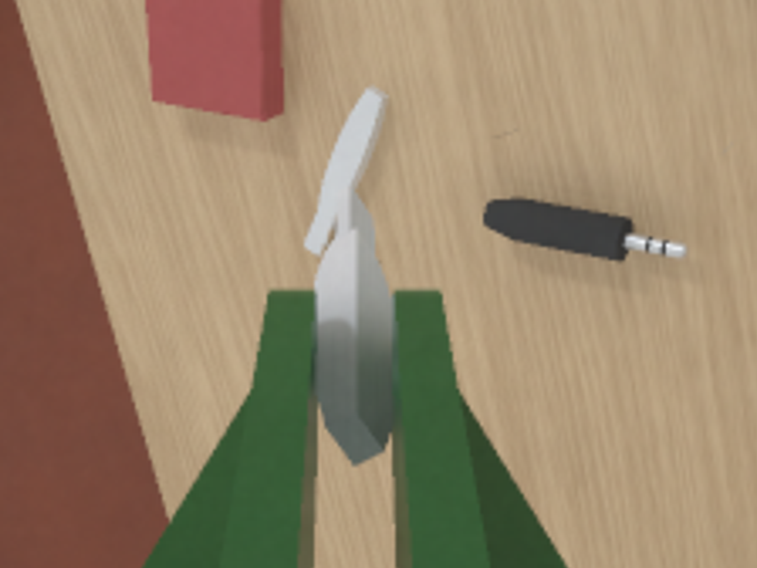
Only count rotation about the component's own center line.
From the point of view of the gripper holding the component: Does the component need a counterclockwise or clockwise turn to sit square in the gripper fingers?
clockwise

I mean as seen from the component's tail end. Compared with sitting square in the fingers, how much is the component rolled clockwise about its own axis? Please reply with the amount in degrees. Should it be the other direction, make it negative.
-32

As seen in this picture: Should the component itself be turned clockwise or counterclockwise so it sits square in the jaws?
clockwise
